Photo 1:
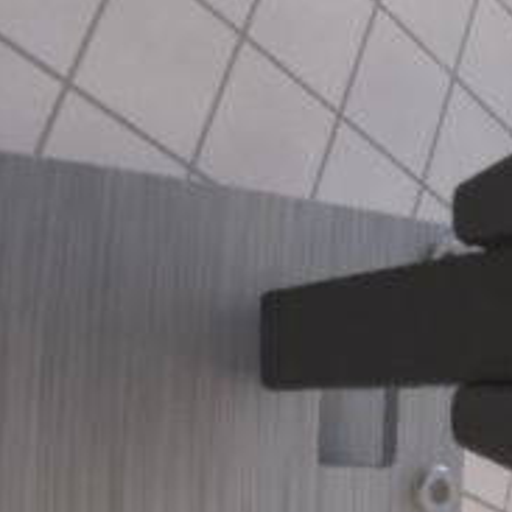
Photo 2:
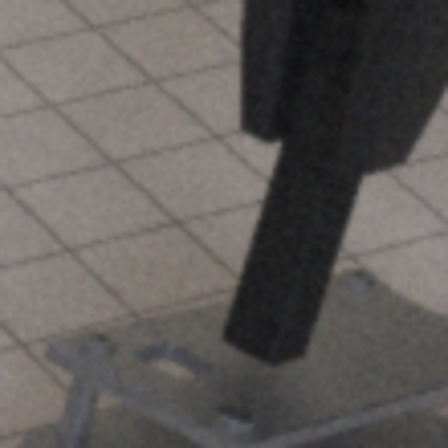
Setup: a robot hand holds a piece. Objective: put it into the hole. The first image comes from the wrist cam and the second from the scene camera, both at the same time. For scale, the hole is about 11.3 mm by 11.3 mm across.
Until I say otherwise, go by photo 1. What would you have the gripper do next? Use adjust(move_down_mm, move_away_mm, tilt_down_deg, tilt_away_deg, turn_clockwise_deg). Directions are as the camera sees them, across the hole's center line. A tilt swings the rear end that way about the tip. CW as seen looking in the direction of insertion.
adjust(9.0, 10.2, 1, 0, 3)

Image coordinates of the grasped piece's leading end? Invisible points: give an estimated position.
[303, 341]

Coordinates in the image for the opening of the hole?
[359, 420]

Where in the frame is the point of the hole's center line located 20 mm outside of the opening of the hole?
[464, 425]

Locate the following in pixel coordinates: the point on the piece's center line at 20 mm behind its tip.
[409, 330]

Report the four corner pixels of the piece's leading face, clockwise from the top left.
[260, 289], [345, 294], [345, 390], [260, 391]

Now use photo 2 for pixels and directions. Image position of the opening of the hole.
[177, 360]

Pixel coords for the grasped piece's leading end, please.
[263, 347]

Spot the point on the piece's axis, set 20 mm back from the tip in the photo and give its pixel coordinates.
[299, 232]

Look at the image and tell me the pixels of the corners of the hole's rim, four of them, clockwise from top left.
[129, 351], [171, 340], [224, 369], [182, 380]

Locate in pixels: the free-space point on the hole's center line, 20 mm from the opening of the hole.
[209, 244]

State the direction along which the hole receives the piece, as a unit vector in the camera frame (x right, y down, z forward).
[-0.22, 0.83, 0.52]

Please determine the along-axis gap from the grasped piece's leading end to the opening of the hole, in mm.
4.3

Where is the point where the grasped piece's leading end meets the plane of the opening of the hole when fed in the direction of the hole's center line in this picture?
[255, 371]

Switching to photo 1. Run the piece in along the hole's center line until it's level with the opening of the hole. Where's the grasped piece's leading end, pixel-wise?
[284, 342]

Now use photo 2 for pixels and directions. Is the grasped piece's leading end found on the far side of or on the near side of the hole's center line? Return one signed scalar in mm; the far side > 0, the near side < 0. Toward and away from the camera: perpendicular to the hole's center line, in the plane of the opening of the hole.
4.7
